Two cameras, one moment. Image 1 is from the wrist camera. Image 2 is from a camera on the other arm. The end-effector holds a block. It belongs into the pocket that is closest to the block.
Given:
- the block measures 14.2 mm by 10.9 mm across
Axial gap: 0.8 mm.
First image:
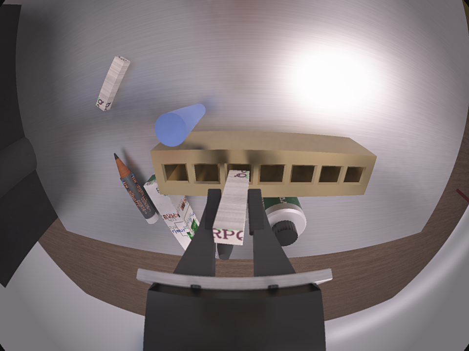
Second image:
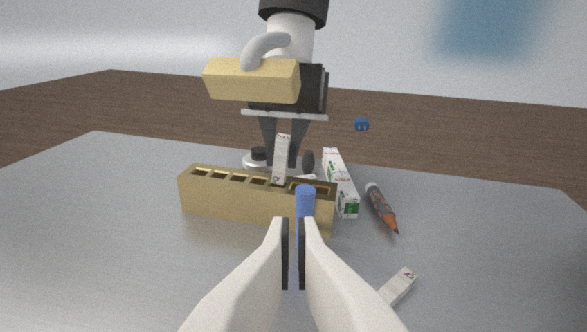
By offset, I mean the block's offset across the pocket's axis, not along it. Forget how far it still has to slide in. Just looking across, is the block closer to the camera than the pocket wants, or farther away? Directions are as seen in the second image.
farther away
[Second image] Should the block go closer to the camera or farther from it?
Closer
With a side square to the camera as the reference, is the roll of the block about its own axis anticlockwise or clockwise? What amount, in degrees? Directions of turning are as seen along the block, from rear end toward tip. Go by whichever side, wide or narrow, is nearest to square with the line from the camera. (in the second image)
Hard to tell from this view: probably between 35 degrees clockwise and 1 degree anticlockwise. I'd look again from closer, or from another side.
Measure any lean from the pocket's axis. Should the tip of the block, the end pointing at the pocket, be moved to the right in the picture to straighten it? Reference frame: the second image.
Yes
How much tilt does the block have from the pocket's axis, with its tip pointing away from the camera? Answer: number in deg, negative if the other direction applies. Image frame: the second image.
0
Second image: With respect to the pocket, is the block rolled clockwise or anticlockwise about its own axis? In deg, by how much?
0 degrees
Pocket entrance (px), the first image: (239,174)
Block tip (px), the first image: (239,176)
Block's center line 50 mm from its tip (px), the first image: (230,226)
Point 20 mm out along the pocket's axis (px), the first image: (238,189)
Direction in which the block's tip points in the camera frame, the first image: [0.12, -0.50, 0.86]
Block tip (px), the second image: (278,181)
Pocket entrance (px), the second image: (278,183)
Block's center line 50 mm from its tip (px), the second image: (282,142)
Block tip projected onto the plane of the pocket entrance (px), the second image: (278,182)
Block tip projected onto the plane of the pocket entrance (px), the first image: (239,176)
